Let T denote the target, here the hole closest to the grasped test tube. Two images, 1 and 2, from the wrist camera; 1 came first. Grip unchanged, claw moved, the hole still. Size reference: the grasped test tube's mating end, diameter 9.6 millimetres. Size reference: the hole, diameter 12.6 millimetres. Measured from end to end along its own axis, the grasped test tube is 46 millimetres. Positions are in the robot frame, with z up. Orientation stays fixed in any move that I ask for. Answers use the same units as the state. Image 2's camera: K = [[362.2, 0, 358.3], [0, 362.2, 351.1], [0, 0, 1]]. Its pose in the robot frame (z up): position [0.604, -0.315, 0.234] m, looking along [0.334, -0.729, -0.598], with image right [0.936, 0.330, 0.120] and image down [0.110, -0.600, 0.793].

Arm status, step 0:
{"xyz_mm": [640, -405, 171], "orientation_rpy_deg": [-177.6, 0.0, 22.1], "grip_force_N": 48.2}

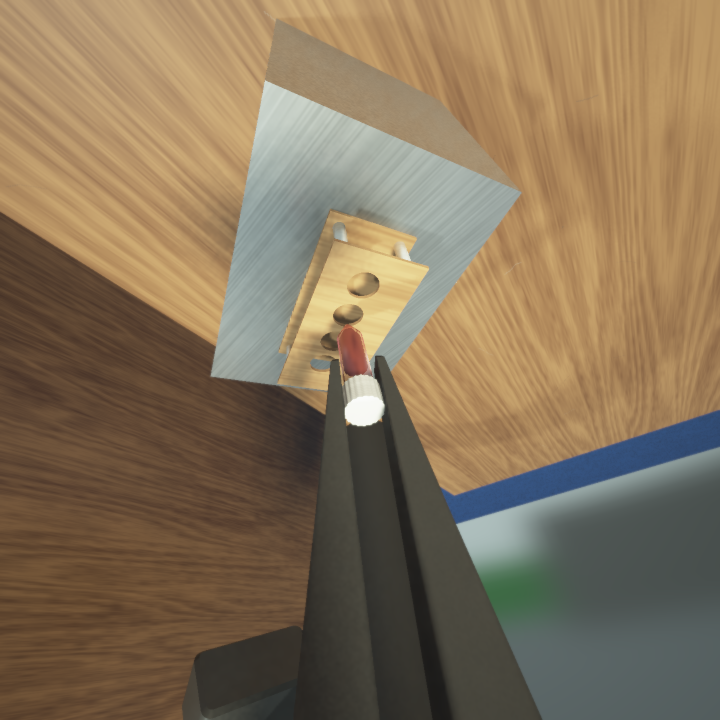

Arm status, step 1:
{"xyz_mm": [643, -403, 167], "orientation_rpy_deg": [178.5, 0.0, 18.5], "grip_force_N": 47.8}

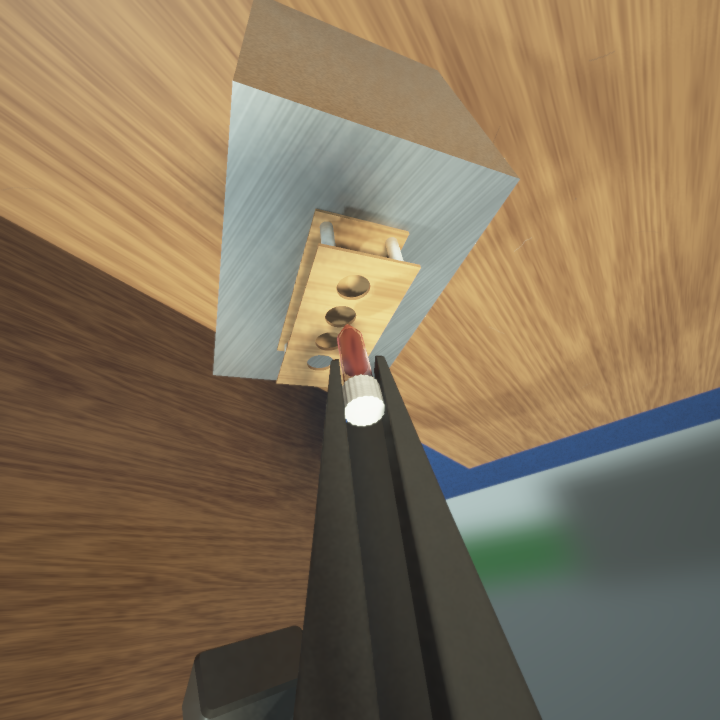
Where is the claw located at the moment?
[643, -403, 167]
